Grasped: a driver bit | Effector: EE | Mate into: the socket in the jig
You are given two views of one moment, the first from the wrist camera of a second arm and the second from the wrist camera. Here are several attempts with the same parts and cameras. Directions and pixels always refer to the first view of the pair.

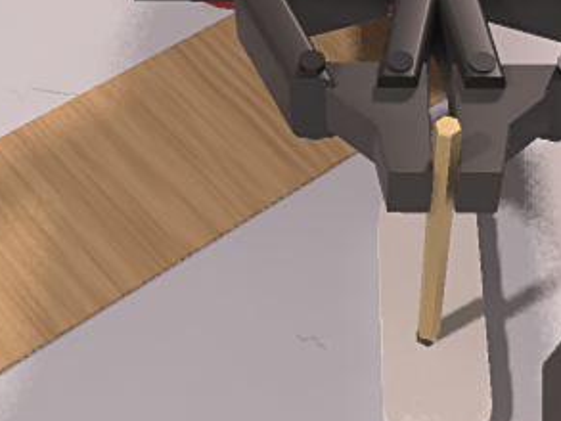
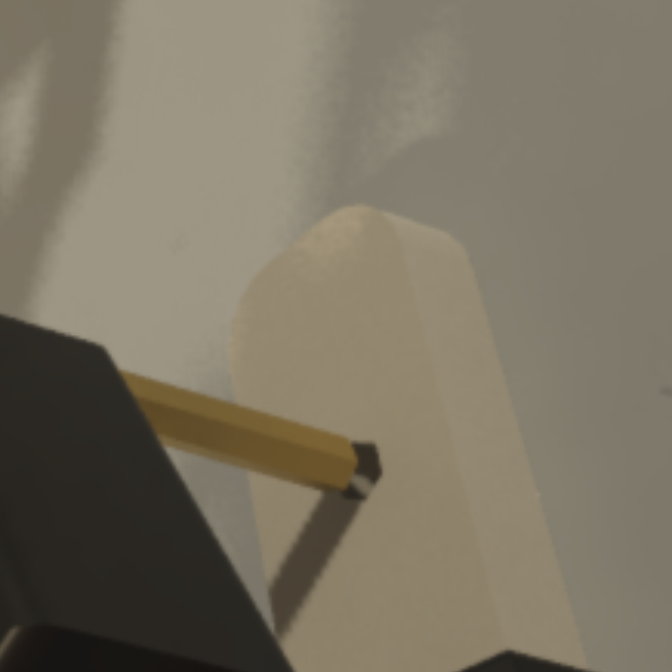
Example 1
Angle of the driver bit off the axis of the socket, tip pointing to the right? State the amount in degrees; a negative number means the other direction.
0
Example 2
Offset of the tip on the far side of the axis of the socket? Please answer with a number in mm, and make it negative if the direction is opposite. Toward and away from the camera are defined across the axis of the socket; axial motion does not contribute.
0.0
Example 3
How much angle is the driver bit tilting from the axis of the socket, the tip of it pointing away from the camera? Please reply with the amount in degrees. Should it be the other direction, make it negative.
0
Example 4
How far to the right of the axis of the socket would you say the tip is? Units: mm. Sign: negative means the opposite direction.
0.1
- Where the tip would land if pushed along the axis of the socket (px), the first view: (427, 336)

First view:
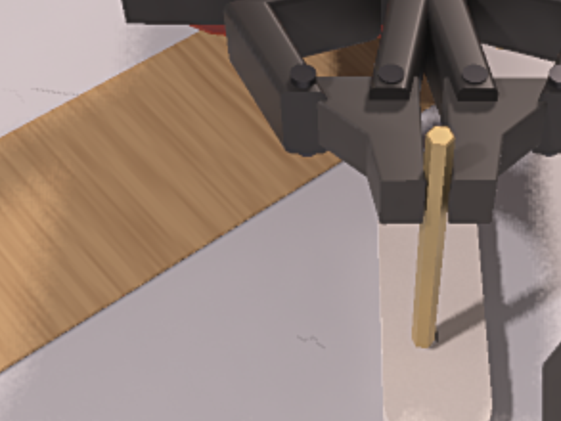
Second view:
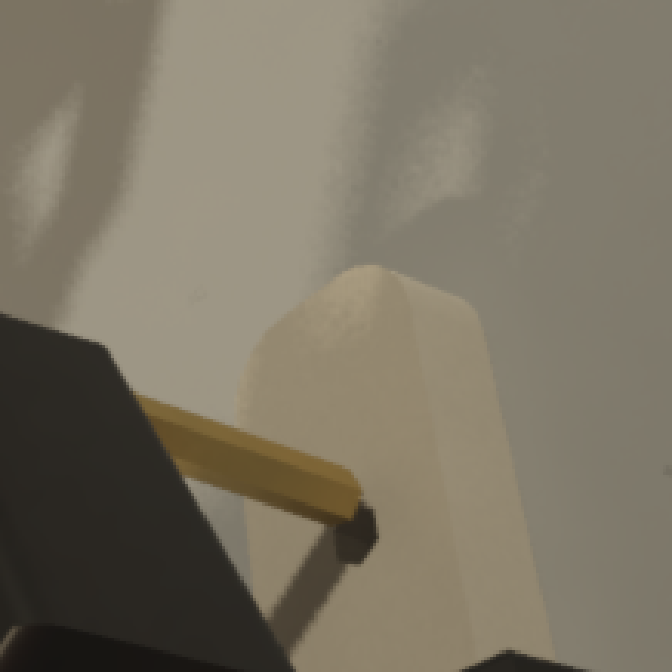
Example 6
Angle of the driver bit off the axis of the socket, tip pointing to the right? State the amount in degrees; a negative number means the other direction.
0
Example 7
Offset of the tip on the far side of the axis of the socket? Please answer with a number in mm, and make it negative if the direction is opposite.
-2.1
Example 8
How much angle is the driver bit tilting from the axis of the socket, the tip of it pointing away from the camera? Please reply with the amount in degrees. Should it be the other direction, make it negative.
0
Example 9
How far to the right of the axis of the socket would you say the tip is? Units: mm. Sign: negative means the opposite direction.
-0.9
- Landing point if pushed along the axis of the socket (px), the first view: (422, 344)

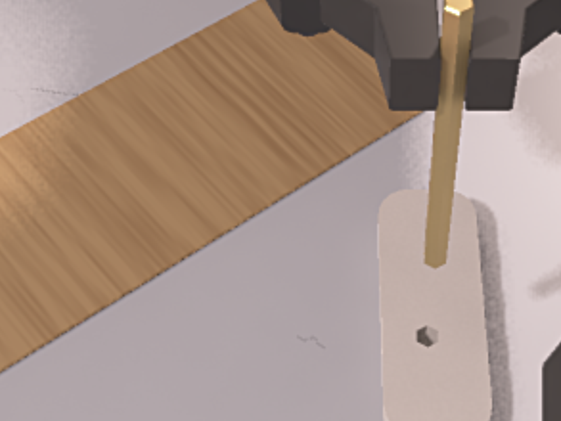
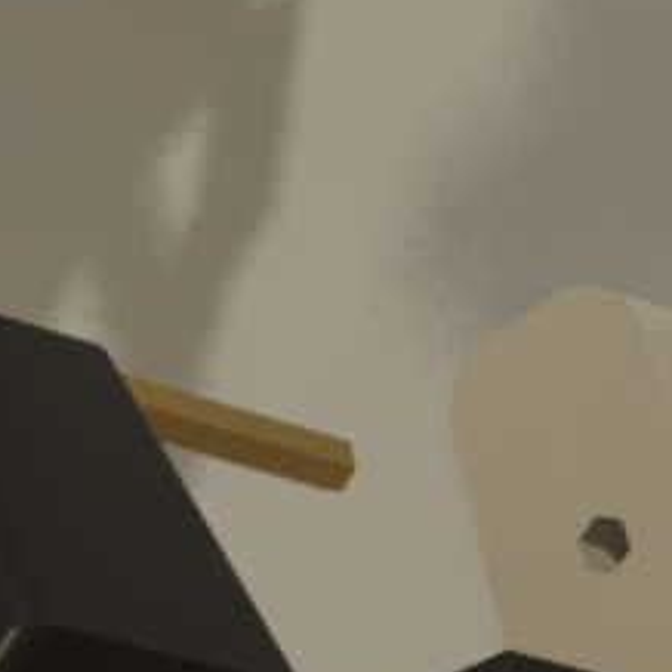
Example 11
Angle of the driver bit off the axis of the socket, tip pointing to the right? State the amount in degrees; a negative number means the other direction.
0
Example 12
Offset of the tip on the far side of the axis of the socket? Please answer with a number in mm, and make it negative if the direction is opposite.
0.0
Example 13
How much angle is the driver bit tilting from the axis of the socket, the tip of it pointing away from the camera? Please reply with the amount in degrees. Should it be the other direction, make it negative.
0
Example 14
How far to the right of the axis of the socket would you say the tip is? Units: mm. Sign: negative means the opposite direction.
0.0
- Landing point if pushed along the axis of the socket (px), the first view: (427, 336)
